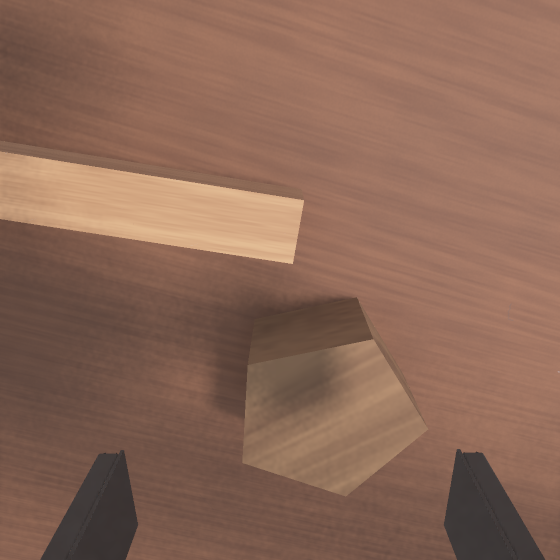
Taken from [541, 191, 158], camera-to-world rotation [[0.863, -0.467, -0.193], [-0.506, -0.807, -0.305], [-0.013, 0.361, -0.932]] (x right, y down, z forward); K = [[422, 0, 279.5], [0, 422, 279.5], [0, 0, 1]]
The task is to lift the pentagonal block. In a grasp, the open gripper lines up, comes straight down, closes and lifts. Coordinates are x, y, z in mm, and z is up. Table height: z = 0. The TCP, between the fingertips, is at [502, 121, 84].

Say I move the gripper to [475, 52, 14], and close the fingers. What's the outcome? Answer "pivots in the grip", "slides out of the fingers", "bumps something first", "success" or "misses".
misses

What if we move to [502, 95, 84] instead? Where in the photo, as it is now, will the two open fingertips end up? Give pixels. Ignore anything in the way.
[194, 555] and [489, 555]

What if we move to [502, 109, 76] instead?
[171, 492] and [455, 492]

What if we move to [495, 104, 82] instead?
[154, 534] and [447, 534]

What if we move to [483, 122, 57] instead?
[112, 433] and [357, 432]

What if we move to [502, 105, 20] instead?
[212, 379] and [404, 378]

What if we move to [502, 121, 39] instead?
[177, 378] and [400, 376]
